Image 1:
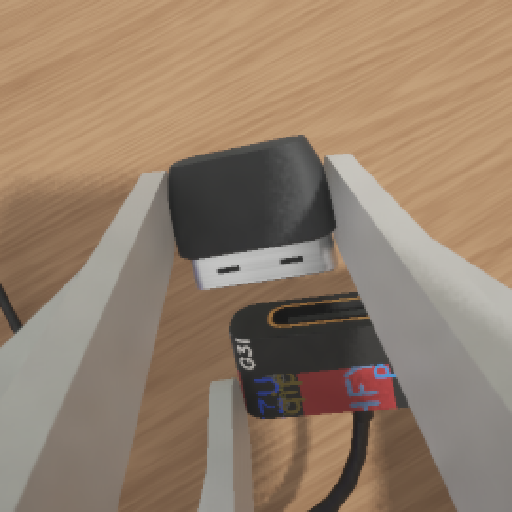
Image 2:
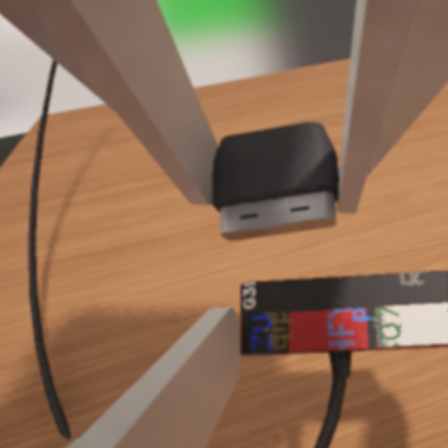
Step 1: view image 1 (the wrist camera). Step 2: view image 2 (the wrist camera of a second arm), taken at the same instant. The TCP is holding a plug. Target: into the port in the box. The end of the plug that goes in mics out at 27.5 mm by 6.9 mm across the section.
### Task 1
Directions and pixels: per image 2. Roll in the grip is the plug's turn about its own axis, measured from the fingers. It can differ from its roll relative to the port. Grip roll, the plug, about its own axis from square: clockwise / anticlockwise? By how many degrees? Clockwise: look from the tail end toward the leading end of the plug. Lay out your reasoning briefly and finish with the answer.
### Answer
Across its leading end, its midline runs from (222, 238) to (336, 222)
Square in the fingers, that would run from (219, 234) to (337, 226)
So it's rolled about 12° clockwise
Final answer: clockwise, 12 deg
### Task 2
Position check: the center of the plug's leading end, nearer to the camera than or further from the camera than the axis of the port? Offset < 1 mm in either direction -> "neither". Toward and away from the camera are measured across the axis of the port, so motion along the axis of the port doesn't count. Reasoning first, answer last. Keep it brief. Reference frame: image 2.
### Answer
Image 2: leading end at (278, 230), port at (337, 281)
Image 1: leading end at (266, 275), port at (342, 309)
Let g be the gap along the axis, d the offset away from image 2's camera, and s the offset to the right in image 2
s ≈ -13.3 mm
In image 2 it looks 12.5 mm out along the axis: 0.99 g - 0.16 d - 0.01 s = 12.5
In image 1 it looks 7.7 mm out along the axis: 0.9 g + 0.44 d + 0.04 s = 7.7
Solving: g = 11.7 mm, d = -5.1 mm
Final answer: nearer
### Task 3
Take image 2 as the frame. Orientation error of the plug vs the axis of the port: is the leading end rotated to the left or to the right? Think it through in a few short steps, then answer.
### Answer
Leading end at (278, 230)
20 mm back along its center line: (274, 153)
If it were straight, that would be at (277, 150)
The difference has a component of 3.3 px to the left
At about 4.09 px/mm, that's 3.3 / 4.09 = 0.8 mm
Its tail end leans asin(0.8 / 20) = 2° that way, so its leading end points to the right
Final answer: right
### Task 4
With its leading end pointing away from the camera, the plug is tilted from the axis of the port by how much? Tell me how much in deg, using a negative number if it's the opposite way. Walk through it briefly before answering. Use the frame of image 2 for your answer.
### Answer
Leading end at (278, 230)
20 mm back along its center line: (274, 153)
If it were straight, that would be at (277, 150)
The difference has a component of 2.5 px further from the camera
At about 1.59 px/mm, that's 2.5 / 1.59 = 1.6 mm
Its tail end leans asin(1.6 / 20) = 5° that way, so its leading end points nearer to the camera
Final answer: -5
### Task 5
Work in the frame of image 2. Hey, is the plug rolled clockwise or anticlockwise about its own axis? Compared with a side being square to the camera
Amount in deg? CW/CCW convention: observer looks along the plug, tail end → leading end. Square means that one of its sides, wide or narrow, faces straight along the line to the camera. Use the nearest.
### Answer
clockwise, 15 deg
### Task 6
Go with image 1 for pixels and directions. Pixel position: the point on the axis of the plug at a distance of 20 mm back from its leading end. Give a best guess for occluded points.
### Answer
(241, 172)
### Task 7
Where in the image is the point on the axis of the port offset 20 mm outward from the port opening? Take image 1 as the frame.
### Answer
(323, 211)
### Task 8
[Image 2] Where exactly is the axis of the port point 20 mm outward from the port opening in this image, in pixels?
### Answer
(333, 201)
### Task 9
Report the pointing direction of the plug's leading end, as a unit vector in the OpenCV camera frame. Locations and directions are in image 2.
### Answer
[0.08, 0.93, -0.36]
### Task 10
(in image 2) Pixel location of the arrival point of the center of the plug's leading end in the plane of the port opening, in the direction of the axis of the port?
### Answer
(279, 279)
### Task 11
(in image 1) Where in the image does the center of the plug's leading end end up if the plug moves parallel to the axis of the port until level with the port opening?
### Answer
(278, 334)
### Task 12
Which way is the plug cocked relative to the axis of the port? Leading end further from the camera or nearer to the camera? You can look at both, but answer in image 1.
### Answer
nearer
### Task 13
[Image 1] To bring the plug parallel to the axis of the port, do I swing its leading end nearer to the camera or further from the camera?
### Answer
further
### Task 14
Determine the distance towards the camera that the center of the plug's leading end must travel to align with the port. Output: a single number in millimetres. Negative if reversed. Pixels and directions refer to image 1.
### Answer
-5.7
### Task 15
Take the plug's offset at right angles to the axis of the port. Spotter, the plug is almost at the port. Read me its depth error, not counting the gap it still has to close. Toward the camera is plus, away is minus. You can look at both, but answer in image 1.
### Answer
+5.7 mm
